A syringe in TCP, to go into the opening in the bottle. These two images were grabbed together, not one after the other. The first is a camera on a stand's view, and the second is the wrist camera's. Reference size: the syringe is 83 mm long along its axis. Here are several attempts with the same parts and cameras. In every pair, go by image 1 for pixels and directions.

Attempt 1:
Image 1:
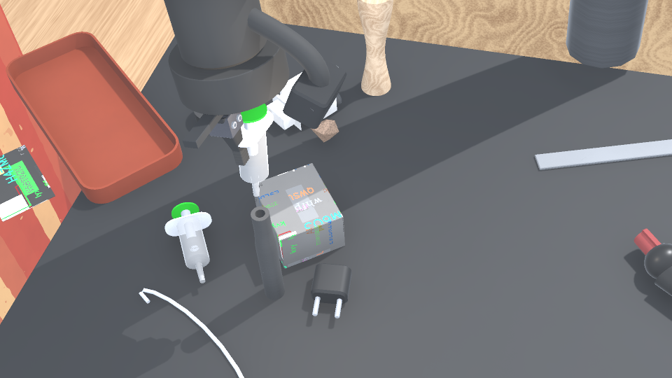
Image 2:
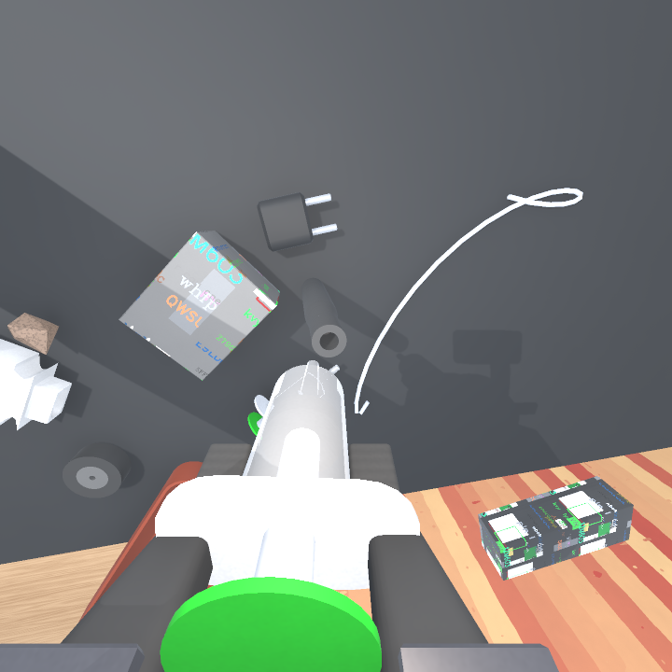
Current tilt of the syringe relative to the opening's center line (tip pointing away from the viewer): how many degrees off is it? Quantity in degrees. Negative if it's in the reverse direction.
-6
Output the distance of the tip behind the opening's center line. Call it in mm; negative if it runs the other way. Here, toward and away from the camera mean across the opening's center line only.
9
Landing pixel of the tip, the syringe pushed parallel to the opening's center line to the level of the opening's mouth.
(258, 204)

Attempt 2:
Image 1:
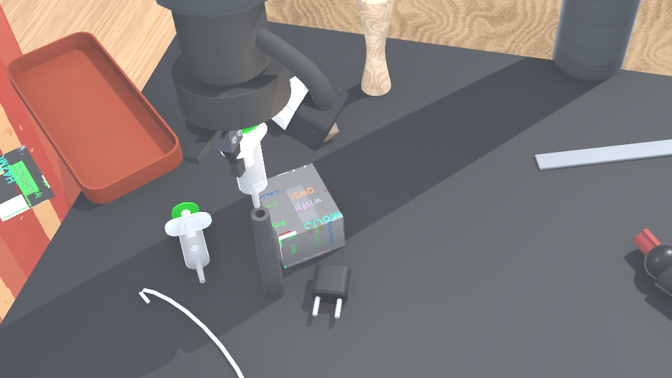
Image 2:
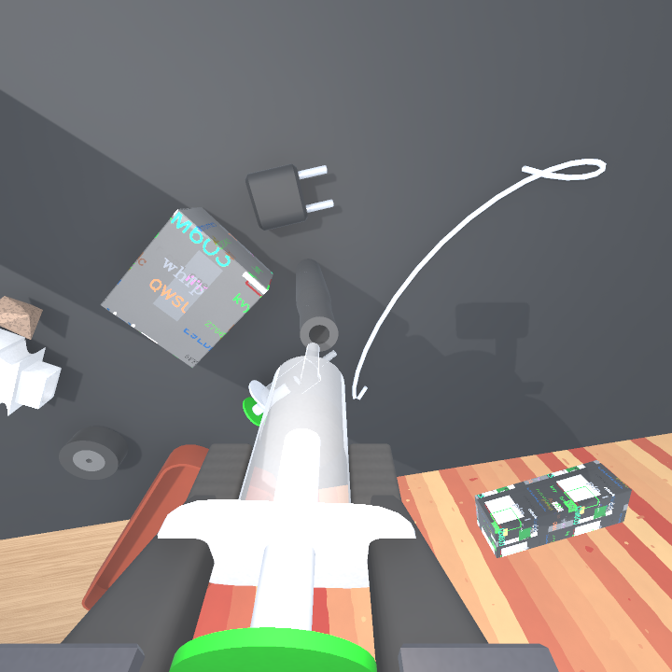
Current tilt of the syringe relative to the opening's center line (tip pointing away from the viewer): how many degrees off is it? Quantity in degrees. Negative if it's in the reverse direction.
-8
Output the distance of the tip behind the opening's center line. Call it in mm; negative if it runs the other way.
4
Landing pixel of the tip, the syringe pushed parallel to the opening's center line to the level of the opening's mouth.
(257, 210)

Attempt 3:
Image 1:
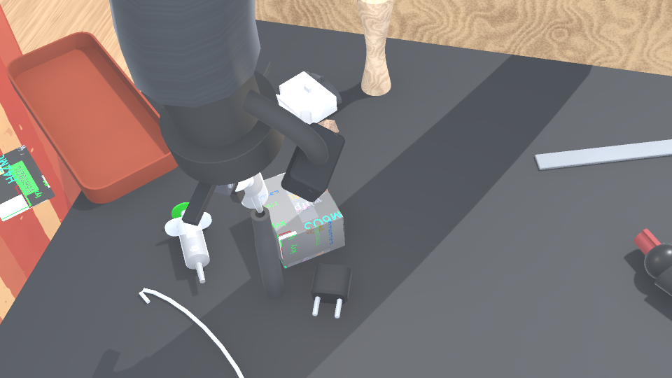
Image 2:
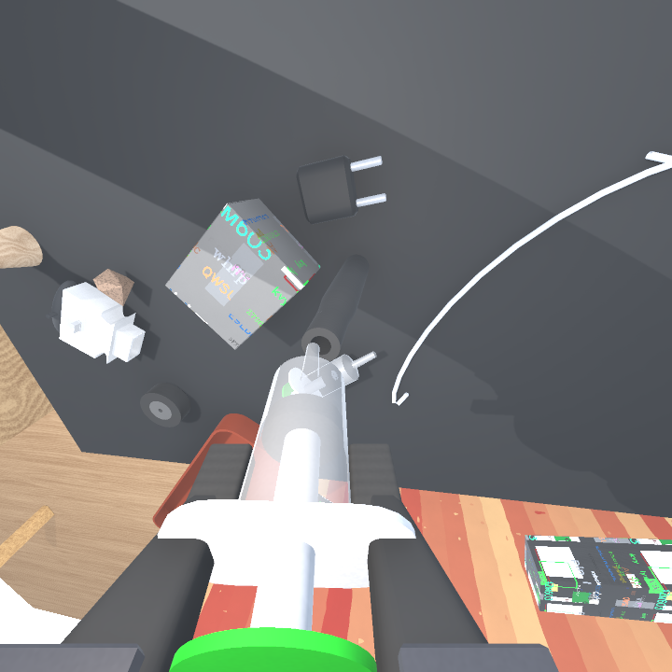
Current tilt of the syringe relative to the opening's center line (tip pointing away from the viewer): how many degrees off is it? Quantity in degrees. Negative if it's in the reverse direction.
9
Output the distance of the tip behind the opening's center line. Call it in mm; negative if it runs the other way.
3
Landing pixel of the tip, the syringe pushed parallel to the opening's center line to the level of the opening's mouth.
(260, 210)

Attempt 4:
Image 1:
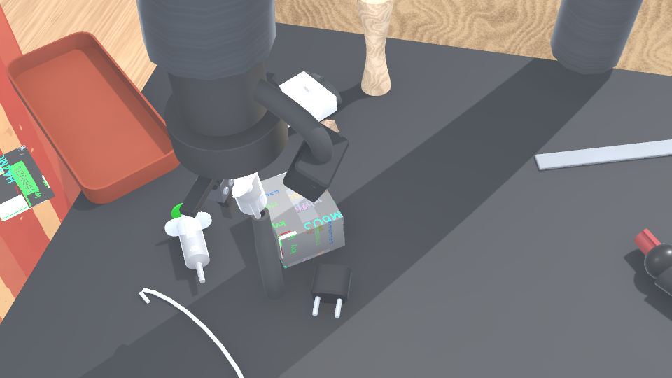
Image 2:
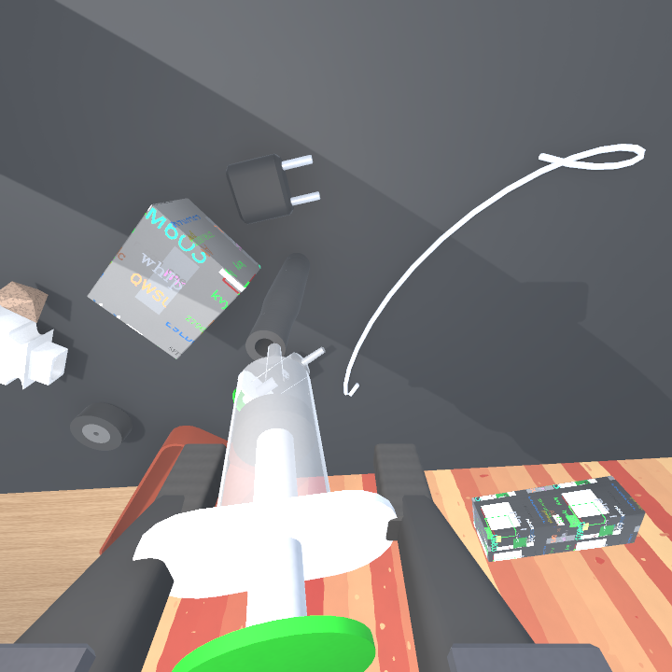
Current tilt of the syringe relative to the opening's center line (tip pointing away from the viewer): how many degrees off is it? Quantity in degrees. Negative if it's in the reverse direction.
8
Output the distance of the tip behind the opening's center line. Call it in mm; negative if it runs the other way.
-3
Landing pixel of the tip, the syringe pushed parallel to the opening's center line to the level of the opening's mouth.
(258, 216)

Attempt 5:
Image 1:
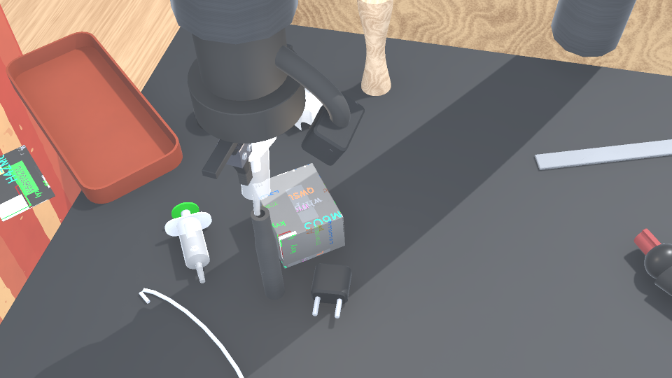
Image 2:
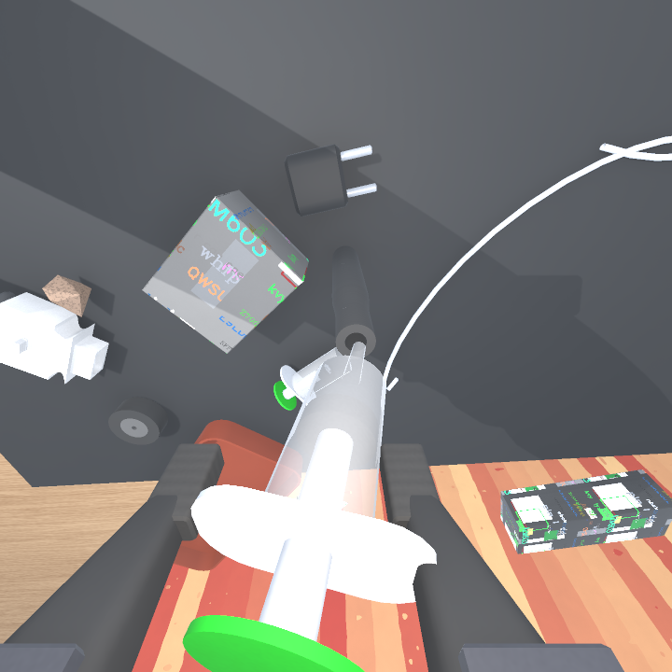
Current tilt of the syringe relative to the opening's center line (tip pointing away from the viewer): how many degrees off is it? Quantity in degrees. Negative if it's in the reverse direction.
-10
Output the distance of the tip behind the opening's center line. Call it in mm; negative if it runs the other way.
0
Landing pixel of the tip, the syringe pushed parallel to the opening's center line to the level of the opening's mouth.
(257, 214)

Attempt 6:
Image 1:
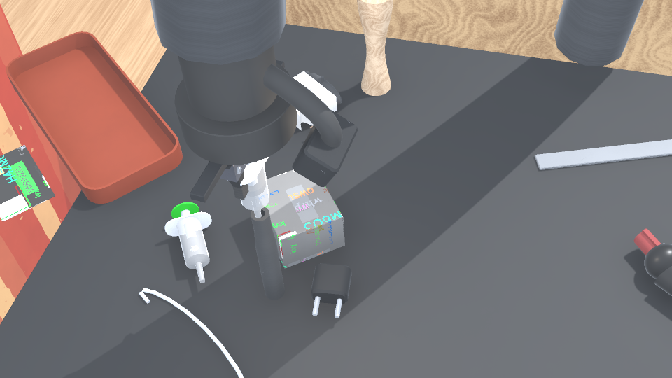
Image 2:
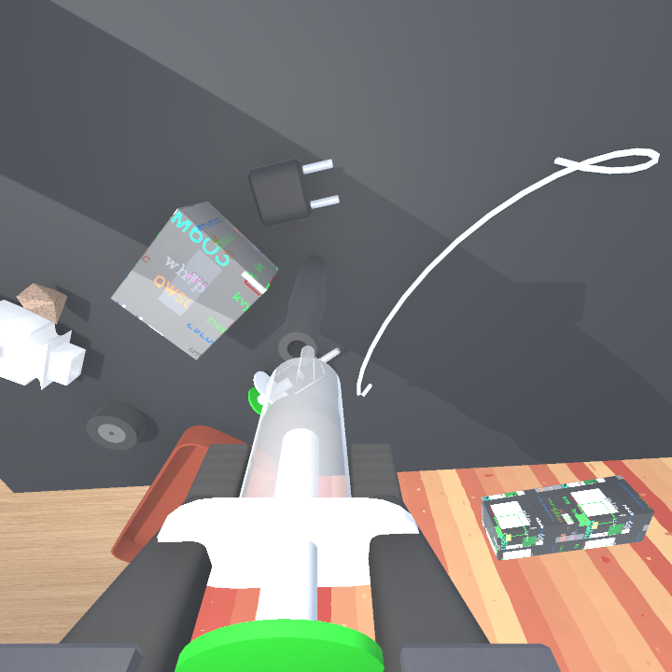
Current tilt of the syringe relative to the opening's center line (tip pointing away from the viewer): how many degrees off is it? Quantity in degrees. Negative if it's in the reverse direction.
3
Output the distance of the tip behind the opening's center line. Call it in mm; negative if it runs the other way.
-4
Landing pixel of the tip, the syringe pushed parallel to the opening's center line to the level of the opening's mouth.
(258, 217)
